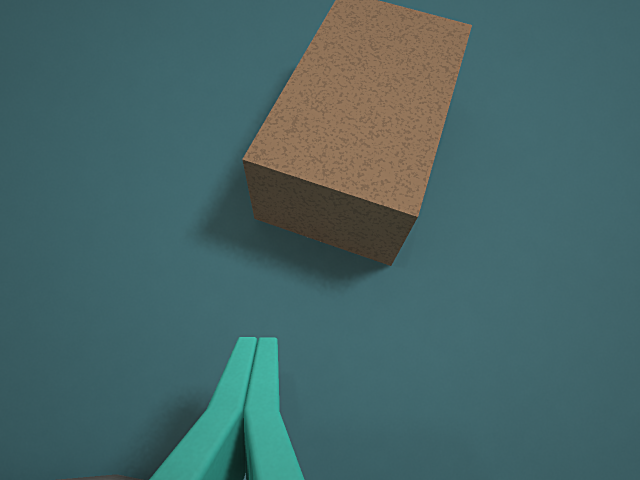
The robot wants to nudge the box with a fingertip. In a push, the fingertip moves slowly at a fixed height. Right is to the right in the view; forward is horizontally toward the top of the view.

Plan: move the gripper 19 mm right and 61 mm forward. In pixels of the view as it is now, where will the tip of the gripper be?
(333, 164)

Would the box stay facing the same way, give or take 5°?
Yes.

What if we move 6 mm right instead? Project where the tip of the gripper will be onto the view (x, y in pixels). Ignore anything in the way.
(284, 369)

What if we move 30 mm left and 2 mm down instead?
(132, 369)

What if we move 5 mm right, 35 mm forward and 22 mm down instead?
(287, 268)

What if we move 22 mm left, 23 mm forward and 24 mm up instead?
(147, 233)

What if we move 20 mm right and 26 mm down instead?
(332, 383)
